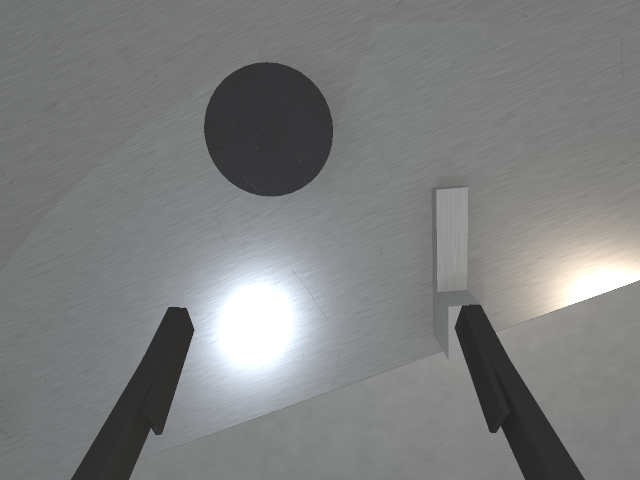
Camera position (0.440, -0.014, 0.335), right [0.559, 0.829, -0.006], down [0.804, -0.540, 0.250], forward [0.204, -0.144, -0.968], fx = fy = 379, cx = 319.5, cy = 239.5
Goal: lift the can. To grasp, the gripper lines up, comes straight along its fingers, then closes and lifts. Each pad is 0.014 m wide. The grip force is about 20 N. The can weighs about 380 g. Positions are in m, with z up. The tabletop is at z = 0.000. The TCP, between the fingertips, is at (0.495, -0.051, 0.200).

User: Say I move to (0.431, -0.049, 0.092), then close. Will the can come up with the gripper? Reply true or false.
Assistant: true
